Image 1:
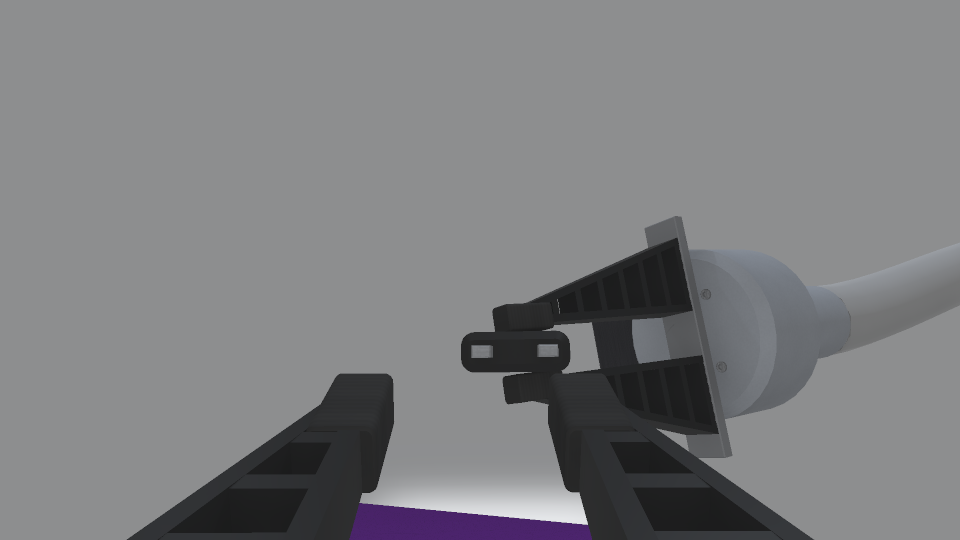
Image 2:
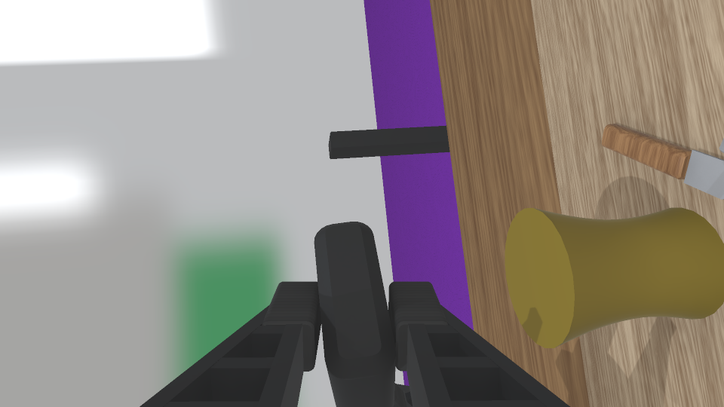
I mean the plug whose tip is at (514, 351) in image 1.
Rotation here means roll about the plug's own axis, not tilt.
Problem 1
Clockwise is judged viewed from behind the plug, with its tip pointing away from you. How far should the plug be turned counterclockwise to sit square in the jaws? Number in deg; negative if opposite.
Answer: -7.5
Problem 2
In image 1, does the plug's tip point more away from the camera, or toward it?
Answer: Toward
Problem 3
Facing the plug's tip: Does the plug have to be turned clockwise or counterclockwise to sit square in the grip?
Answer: Counterclockwise
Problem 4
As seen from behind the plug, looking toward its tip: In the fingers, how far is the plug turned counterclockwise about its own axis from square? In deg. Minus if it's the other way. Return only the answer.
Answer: +7.5
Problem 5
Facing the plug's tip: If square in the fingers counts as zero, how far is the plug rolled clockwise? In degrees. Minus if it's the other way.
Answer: +7.5
